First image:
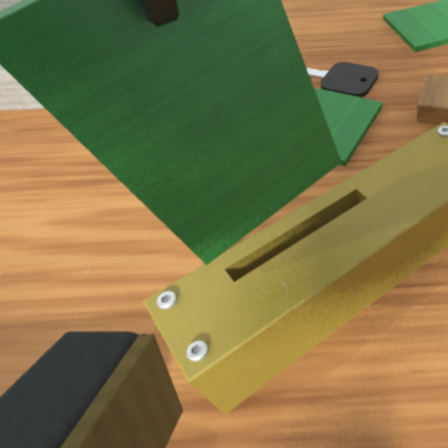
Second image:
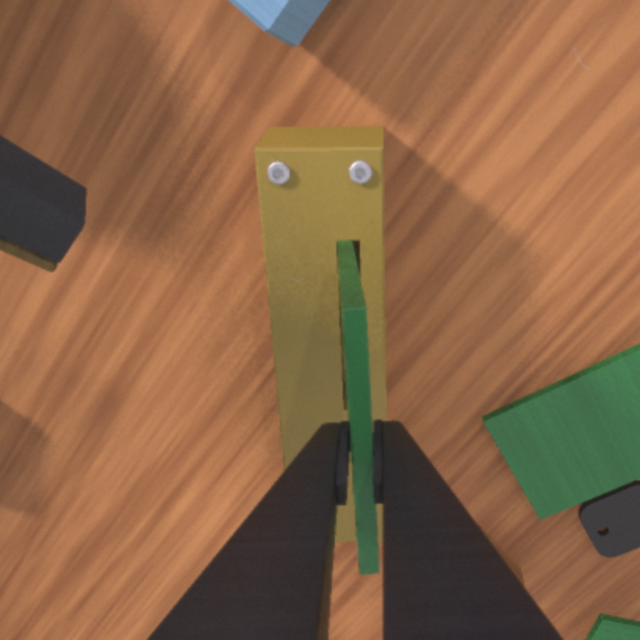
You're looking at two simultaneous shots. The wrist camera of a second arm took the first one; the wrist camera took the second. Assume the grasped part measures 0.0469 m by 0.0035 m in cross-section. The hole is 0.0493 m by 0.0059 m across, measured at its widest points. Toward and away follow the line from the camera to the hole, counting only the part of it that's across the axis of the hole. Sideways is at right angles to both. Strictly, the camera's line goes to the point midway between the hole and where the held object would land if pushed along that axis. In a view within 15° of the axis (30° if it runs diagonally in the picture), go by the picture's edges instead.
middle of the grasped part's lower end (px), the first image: [274, 208]
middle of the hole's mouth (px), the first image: [300, 231]
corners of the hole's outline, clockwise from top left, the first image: [224, 269], [356, 188], [367, 198], [234, 282]
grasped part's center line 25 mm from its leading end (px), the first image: [233, 142]
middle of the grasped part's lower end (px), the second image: [349, 336]
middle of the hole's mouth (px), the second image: [351, 330]
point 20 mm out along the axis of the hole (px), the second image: [348, 365]
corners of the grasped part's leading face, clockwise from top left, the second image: [336, 240], [351, 239], [361, 423], [348, 424]
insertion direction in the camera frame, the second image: [-0.01, -0.47, 0.88]
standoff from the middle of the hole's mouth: 14.6 mm
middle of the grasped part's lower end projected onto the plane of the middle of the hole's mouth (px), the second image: [351, 312]
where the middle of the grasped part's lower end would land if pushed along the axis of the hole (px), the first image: [285, 239]
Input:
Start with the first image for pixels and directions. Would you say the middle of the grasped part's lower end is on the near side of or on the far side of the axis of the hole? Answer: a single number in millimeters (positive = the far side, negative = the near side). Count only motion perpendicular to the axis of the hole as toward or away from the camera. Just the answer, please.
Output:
-1.4
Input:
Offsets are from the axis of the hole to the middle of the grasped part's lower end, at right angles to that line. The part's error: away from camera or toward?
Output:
Toward the camera.
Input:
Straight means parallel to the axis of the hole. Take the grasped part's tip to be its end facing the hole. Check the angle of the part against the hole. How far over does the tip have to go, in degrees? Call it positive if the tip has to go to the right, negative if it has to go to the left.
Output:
-10°
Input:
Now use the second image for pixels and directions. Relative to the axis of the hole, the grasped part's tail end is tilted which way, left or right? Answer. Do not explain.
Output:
right
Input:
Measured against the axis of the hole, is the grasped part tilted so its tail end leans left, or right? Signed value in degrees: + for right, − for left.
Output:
3
